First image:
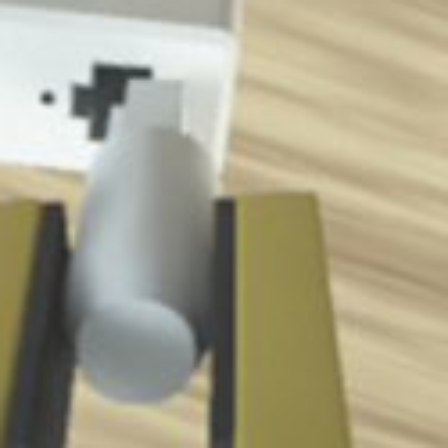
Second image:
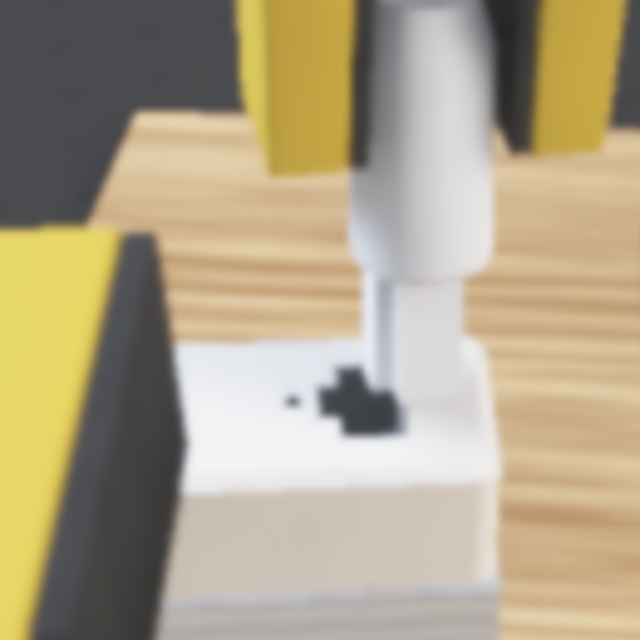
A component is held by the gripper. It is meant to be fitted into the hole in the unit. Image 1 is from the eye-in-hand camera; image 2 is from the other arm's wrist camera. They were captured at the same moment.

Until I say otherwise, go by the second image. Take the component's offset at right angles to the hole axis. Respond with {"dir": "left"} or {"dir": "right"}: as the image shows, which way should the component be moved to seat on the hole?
{"dir": "left"}

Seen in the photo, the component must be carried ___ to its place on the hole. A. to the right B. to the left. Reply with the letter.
B

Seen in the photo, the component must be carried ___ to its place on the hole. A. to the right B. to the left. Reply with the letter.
B

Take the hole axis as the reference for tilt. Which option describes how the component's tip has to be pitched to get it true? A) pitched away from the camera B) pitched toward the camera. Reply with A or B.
A

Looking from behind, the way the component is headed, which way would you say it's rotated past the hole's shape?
Counterclockwise.
